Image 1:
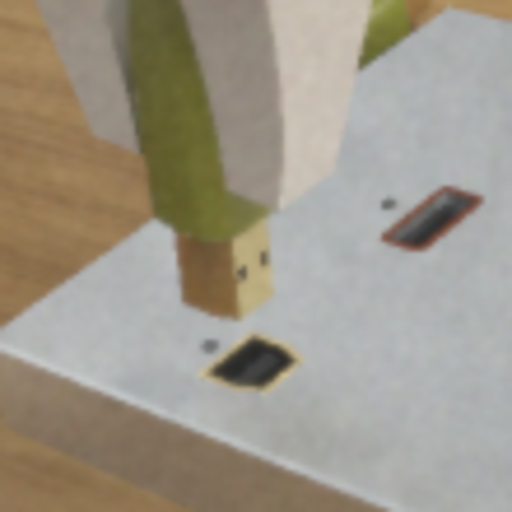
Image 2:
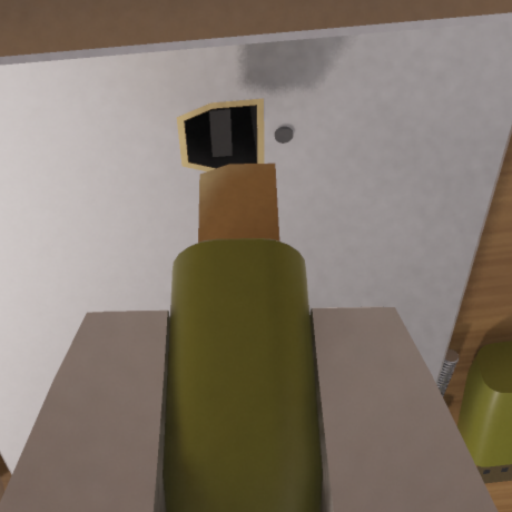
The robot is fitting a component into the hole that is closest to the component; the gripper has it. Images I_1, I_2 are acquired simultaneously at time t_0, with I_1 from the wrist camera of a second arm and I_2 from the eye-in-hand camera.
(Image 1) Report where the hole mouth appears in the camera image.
[255, 364]
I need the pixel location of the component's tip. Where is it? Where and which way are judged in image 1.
[232, 298]
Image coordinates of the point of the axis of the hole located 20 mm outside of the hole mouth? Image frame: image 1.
[229, 210]
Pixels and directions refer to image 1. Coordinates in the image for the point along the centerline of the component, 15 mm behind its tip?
[219, 179]
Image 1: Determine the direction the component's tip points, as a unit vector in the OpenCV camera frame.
[0.05, 0.72, 0.69]
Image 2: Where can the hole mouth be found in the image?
[221, 138]
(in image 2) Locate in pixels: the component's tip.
[237, 192]
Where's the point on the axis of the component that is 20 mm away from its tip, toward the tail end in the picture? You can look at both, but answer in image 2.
[240, 359]
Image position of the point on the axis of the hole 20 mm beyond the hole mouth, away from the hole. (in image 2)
[236, 282]
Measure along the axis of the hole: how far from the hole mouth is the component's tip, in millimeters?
9.1 mm
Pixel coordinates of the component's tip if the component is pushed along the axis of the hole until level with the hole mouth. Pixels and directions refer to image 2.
[230, 132]
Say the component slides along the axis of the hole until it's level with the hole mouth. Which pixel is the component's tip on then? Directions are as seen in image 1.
[243, 365]
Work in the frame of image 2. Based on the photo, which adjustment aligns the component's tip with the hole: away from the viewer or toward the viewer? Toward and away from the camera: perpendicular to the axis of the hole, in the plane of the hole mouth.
away
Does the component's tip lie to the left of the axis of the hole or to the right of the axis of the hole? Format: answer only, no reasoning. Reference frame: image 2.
right
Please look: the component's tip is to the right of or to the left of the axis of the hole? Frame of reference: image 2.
right
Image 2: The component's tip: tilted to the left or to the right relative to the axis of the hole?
right
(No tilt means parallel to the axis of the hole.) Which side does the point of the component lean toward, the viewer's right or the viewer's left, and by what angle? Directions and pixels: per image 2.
The viewer's right, 3.9°
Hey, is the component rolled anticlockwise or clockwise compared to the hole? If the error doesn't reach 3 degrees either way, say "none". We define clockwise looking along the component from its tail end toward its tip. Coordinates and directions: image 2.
none
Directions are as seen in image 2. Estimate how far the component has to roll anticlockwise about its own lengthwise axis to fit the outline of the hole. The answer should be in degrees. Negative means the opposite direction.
1.0
